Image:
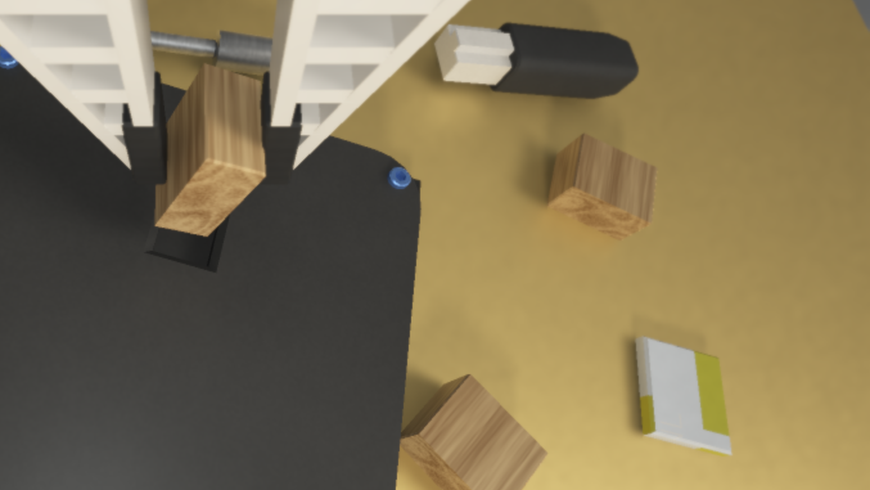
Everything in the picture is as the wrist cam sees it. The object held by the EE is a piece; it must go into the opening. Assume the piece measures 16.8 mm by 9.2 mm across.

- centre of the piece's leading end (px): (181, 187)
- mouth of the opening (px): (193, 212)
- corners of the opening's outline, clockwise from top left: (177, 163), (230, 179), (210, 263), (153, 247)
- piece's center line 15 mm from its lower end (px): (219, 137)
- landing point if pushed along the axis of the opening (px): (174, 210)
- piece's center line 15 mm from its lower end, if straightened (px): (196, 136)
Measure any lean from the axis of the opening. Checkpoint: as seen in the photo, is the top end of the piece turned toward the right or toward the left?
right
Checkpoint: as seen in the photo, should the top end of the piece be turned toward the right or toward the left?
left
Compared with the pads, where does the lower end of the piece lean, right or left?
left
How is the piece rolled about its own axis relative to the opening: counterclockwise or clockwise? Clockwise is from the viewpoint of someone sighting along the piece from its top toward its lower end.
counterclockwise
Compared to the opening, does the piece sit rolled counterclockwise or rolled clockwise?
counterclockwise
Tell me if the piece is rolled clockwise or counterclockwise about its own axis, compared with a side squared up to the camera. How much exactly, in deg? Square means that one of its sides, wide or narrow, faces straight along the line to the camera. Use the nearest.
31 deg counterclockwise
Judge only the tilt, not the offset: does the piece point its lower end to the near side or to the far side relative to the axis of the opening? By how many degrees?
5 deg to the near side
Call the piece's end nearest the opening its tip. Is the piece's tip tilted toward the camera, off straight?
Yes.
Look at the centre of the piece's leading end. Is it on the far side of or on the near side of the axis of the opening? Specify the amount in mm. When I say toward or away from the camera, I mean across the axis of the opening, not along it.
1 mm to the near side
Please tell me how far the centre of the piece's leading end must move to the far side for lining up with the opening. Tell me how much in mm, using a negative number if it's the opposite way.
1
